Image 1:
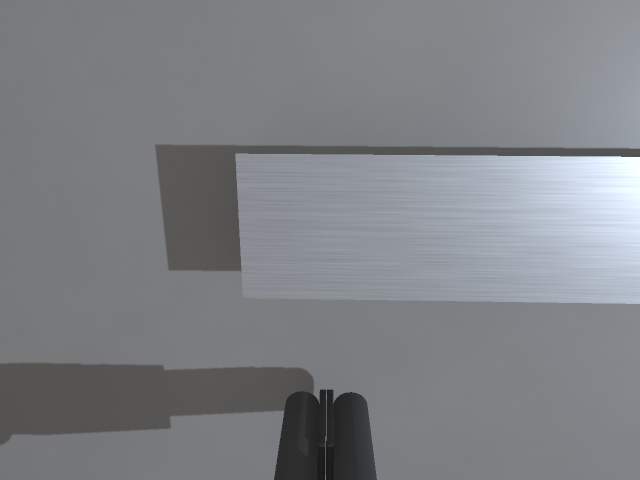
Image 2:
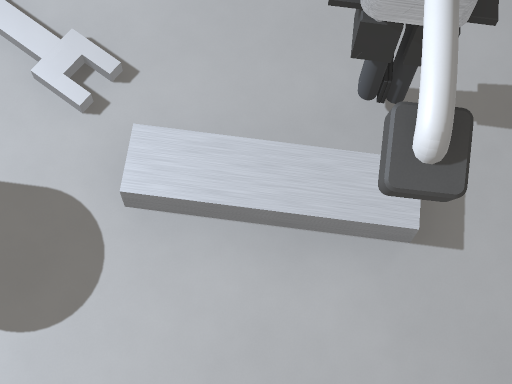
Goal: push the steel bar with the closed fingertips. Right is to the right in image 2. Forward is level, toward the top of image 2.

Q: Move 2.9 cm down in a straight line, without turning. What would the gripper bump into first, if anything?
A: The table
